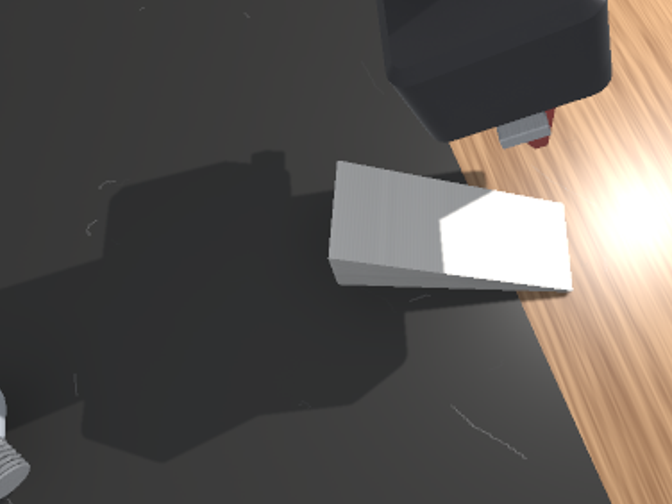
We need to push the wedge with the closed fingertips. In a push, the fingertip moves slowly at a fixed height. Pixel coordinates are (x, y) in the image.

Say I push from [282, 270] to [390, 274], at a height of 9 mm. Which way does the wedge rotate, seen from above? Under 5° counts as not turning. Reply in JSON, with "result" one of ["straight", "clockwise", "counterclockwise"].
{"result": "counterclockwise"}

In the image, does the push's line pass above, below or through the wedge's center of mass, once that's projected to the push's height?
Below it

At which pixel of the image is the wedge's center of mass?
[423, 232]

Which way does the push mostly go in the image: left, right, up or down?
right
